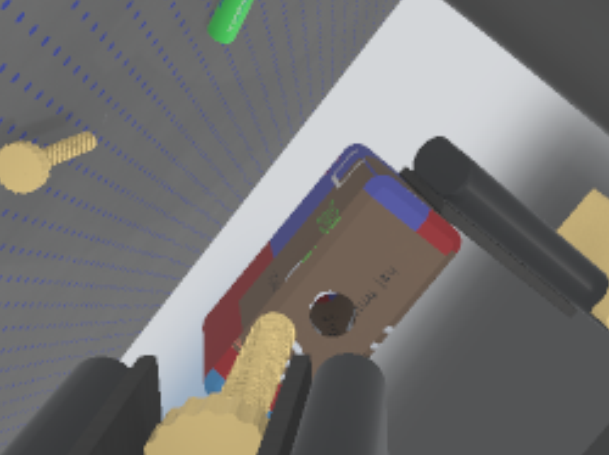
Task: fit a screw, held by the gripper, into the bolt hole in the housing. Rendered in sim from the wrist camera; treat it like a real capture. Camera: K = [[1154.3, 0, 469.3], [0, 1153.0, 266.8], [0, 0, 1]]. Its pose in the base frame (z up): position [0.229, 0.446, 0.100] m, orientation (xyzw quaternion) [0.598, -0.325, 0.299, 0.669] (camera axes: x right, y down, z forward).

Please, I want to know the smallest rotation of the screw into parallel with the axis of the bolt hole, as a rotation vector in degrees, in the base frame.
[9, 2, -7]

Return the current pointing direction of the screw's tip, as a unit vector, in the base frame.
[0.13, -0.99, -0.11]

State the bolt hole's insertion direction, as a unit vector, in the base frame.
[0.00, -0.96, -0.27]

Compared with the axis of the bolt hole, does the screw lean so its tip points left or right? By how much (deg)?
Right, 11°

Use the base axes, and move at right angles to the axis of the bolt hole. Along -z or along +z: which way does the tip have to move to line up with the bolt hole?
+z

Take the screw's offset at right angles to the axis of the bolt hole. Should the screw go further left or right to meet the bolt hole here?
right

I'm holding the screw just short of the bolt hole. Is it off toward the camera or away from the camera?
It's off toward the camera.

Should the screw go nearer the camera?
No

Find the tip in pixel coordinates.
[274, 332]

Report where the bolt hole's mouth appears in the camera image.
[333, 315]

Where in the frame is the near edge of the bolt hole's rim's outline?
[327, 293]

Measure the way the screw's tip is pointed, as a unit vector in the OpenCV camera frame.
[-0.02, -0.27, 0.96]

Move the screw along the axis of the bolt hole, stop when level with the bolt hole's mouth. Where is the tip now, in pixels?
[267, 299]

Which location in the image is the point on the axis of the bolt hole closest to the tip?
[345, 348]

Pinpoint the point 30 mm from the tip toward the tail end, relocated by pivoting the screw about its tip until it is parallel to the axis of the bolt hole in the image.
[291, 417]
